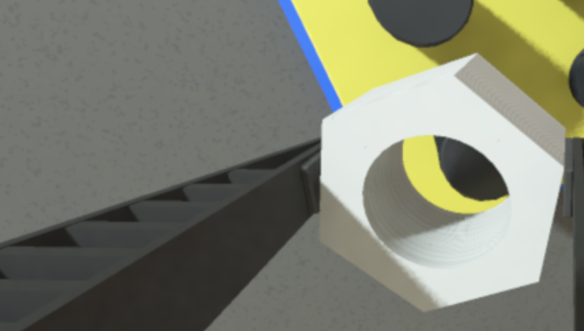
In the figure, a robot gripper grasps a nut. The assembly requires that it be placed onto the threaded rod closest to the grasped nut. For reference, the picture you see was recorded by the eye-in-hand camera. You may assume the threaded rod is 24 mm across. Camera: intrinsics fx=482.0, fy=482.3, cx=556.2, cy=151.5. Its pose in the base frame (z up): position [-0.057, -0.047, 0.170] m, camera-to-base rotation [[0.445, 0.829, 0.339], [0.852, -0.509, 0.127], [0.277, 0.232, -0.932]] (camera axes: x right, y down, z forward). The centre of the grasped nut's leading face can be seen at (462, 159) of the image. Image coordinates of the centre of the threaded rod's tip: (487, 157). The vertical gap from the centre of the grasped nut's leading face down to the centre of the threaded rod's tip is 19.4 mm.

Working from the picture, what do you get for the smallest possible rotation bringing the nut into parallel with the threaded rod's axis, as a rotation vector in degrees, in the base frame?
[-19, 2, 0]
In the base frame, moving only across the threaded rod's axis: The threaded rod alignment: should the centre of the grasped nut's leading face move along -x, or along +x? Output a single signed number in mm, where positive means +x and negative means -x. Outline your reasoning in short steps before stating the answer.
Move right ≈ 7.8 mm, along [0.46, 0.89, 0.00]
Move toward the bottom of the picture ≈ 5.0 mm, along [0.89, -0.46, 0.00]
x: 7.8 × 0.46 + 5.0 × 0.89 = 8.0 mm
Final answer: 8.0
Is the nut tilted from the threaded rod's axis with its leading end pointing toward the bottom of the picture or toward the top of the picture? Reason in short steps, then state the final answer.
Leading end at (462, 159)
20 mm back along its center line: (437, 204)
If it were straight, that would be at (474, 189)
The difference has a component of 14.0 px toward the bottom of the picture
At about 5.7 px/mm, that's 14.0 / 5.7 = 2.5 mm
Its rear end leans asin(2.5 / 20) = 7° that way, so its leading end points toward the top of the picture
Final answer: Up
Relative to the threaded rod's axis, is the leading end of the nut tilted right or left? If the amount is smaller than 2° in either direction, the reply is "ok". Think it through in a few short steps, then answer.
Leading end at (462, 159)
20 mm back along its center line: (437, 204)
If it were straight, that would be at (474, 189)
The difference has a component of 36.9 px left
At about 6.13 px/mm, that's 36.9 / 6.13 = 6.0 mm
Its rear end leans asin(6.0 / 20) = 17° that way, so its leading end points right
Final answer: Right
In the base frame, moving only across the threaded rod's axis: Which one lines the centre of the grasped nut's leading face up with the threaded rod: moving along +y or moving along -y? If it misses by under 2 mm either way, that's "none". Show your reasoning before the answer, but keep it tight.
Move right ≈ 7.8 mm, along [0.46, 0.89, 0.00]
Move toward the bottom of the picture ≈ 5.0 mm, along [0.89, -0.46, 0.00]
y: 7.8 × 0.89 + 5.0 × -0.46 = 4.6 mm
Final answer: +y
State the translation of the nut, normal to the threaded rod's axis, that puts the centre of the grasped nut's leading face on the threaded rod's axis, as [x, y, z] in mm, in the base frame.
[8.1, 4.5, 0.0]
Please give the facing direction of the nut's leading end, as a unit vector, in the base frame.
[0.03, 0.32, -0.95]
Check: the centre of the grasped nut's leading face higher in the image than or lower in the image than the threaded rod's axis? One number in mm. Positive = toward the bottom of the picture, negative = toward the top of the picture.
-5.0
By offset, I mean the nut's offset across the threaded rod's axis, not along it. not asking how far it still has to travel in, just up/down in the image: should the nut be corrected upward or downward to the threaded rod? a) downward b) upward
a
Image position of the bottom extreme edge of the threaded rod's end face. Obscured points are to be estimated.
(489, 199)
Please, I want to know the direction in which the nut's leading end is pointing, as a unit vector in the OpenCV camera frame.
[0.03, -0.36, 0.93]
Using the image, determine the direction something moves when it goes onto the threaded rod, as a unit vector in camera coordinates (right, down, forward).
[-0.28, -0.23, 0.93]
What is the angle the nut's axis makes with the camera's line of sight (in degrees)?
25°
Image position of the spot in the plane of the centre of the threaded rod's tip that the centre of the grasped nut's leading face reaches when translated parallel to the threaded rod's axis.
(455, 139)
